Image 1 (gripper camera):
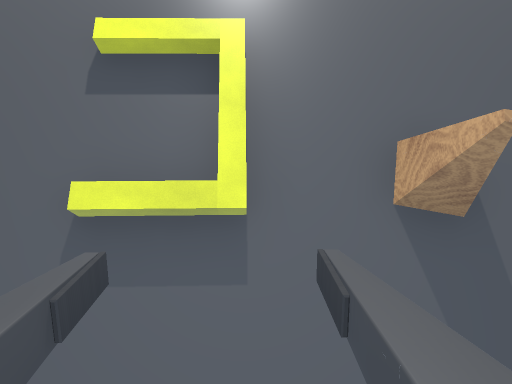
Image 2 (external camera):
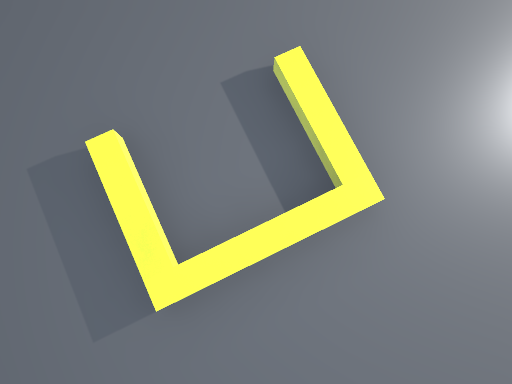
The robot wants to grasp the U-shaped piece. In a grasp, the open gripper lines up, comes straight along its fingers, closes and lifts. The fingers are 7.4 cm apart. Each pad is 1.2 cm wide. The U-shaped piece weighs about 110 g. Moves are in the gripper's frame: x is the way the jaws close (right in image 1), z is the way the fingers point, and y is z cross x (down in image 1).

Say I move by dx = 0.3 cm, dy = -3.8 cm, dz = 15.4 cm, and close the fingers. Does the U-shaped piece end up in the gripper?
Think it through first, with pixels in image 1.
Open fingertips: (182, 135) and (282, 135)
Their height above the table: 0.9 cm
Way in: clear.
The fingers overlap it by 1.4 cm from their tips.
Width at the pads: 1.9 cm
Once gripped, the pads press on it head-on.
Weight: about 110 g
Center of mass: (189, 111)
The pads can hold that.
Answer: Yes

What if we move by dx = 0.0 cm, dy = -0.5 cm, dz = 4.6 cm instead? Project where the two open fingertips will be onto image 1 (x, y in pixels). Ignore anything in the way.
(142, 217) and (298, 216)

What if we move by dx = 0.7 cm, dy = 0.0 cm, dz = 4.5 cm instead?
(158, 229) and (314, 227)
